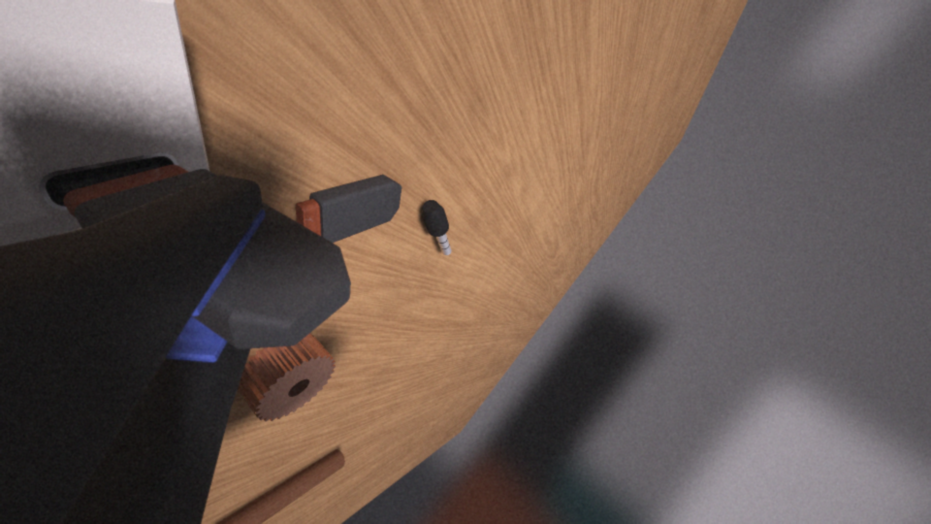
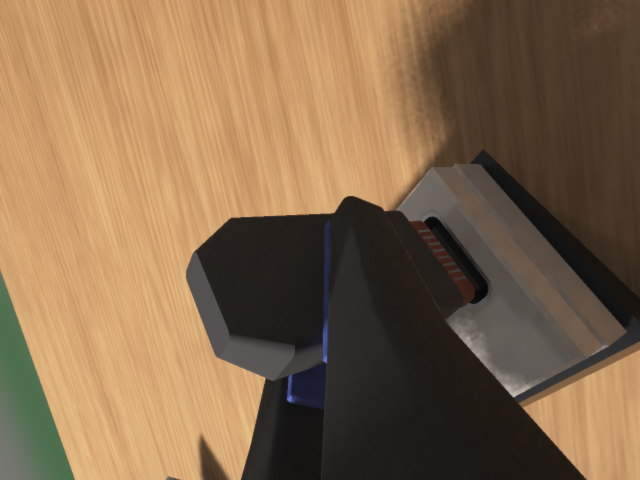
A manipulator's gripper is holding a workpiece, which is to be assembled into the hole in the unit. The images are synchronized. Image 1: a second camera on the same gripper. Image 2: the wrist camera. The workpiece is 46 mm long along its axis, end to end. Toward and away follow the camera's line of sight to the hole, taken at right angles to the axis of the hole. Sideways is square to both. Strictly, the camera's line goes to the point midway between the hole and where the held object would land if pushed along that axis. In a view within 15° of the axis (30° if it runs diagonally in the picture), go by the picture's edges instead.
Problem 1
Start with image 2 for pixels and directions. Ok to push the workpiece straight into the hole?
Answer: Not yet. Roll the workpiece 2.1° clockwise, as seen from its rear end. Then slide it straight in.
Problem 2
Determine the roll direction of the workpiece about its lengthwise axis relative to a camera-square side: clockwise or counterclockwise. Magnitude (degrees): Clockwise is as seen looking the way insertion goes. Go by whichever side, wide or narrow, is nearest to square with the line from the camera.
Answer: Counterclockwise, 30.3°
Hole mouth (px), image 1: (118, 179)
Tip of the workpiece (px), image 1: (131, 189)
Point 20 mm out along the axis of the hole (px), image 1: (188, 228)
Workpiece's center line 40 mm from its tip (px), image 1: (294, 293)
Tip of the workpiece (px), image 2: (439, 262)
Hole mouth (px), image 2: (451, 258)
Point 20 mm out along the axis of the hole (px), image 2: (382, 274)
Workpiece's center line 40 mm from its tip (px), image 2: (250, 295)
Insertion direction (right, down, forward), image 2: [0.75, -0.11, 0.65]
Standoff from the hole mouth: 4.1 mm
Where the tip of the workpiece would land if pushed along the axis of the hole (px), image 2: (451, 259)
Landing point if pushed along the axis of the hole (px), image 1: (118, 179)
